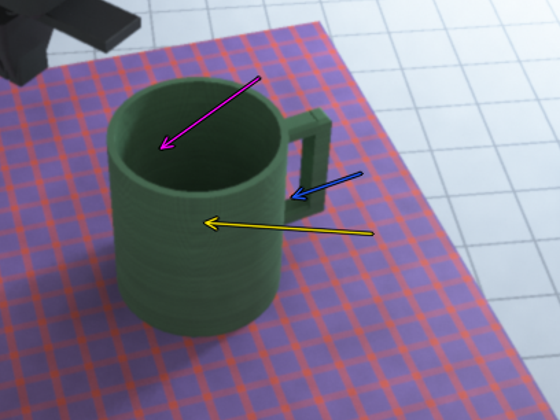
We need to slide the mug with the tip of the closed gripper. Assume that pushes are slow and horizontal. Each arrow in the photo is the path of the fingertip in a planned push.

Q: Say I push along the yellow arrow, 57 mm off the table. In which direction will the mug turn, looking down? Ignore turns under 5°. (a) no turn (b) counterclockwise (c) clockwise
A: c
